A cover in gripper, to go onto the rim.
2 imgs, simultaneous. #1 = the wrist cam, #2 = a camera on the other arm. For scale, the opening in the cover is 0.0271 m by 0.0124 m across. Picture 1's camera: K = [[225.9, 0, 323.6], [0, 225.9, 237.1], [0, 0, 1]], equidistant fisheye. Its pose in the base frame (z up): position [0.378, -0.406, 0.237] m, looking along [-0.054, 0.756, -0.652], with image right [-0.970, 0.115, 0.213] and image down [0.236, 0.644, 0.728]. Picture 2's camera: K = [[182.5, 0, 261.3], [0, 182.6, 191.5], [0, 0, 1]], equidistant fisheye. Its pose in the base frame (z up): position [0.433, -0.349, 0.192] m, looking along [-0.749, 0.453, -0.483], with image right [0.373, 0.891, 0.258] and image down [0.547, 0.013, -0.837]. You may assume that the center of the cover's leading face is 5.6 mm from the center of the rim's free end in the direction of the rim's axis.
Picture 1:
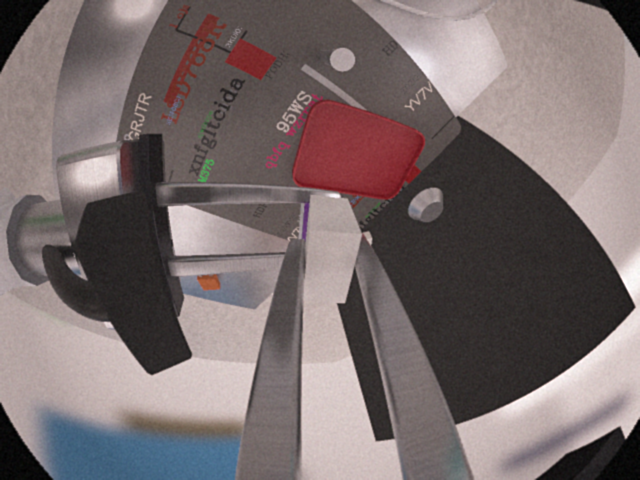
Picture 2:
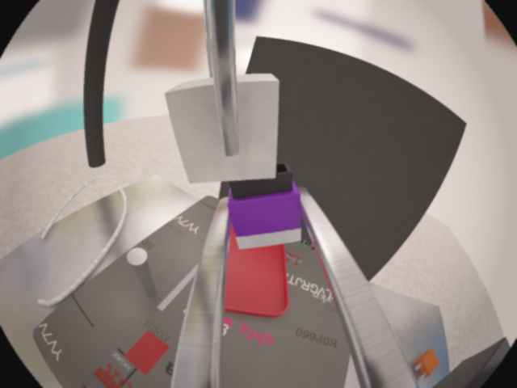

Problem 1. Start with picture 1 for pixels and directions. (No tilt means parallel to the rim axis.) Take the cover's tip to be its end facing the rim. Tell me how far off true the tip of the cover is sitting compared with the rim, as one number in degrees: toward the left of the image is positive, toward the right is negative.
-15°
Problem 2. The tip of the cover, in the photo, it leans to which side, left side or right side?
right
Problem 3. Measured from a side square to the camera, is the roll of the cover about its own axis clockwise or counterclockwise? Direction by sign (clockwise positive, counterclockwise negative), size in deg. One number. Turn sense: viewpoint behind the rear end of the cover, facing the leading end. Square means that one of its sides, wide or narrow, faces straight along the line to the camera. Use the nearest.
13
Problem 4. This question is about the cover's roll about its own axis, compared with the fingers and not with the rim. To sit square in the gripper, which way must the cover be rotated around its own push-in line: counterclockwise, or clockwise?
It must be rotated counterclockwise, by 13 degrees.
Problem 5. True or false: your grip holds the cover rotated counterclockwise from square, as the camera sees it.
False
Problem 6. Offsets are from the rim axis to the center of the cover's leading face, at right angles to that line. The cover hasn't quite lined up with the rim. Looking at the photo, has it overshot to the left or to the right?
It has overshot to the left.
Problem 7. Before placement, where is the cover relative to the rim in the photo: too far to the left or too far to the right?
It's too far to the left.
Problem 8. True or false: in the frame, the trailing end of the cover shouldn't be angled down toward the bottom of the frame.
True
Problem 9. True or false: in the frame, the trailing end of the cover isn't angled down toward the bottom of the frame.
False
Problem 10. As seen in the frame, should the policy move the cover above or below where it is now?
Below
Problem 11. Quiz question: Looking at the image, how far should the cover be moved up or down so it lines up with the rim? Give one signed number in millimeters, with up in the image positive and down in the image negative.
-10.9 mm
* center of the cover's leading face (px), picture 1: (324, 227)
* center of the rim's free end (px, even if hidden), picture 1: (330, 241)
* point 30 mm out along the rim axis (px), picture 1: (352, 272)
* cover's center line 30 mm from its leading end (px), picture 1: (328, 265)
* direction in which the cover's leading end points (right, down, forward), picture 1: [-0.05, -0.50, 0.87]
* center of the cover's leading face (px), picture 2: (232, 167)
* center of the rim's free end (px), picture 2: (259, 170)
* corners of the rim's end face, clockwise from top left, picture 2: (231, 170), (286, 162), (292, 171), (228, 180)
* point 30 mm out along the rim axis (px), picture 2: (249, 99)
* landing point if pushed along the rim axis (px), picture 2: (235, 180)
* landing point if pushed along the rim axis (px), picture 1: (321, 223)
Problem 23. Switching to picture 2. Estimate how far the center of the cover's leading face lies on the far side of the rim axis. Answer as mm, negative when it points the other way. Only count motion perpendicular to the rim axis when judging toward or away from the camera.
-5.0
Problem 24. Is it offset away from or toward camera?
Toward
